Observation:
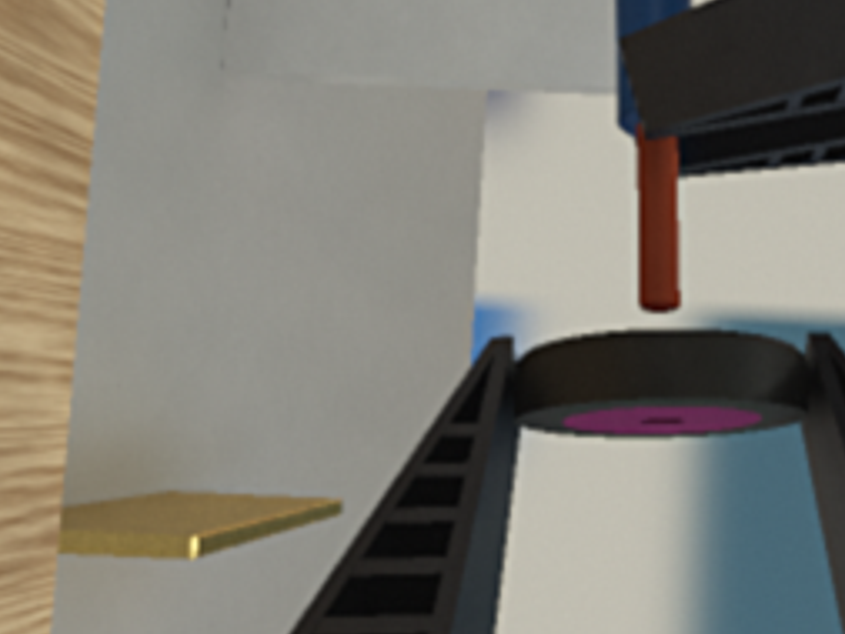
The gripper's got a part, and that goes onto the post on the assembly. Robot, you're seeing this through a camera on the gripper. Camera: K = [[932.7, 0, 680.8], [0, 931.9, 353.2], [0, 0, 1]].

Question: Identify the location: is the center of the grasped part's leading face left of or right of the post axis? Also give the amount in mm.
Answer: 0.0 mm
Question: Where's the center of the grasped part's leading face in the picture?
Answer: (661, 359)
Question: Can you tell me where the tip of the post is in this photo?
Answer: (659, 309)
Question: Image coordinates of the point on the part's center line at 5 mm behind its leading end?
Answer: (661, 391)
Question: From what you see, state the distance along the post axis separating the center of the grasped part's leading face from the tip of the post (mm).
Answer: 8.1
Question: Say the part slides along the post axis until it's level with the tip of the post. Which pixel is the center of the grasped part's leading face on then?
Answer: (660, 309)
